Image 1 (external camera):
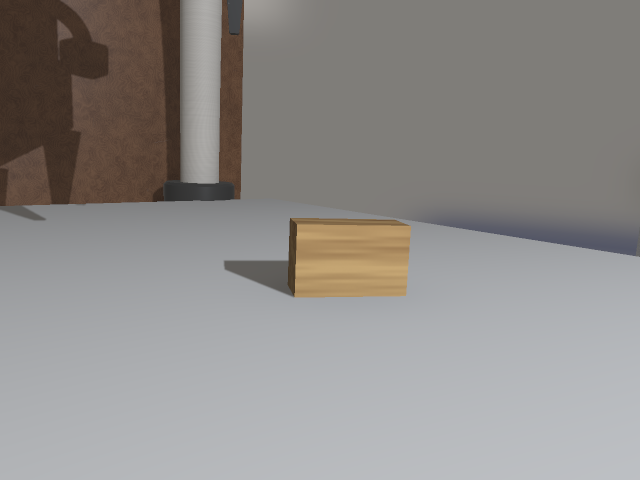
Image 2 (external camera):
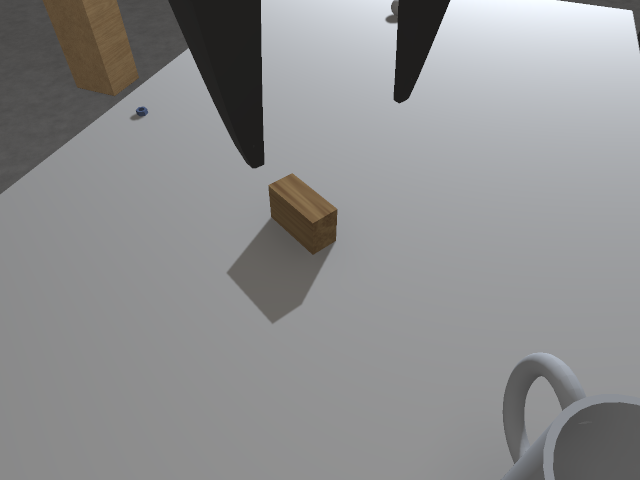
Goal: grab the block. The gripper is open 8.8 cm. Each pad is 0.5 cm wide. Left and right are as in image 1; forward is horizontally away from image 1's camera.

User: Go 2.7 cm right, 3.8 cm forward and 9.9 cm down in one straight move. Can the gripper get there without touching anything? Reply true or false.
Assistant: false
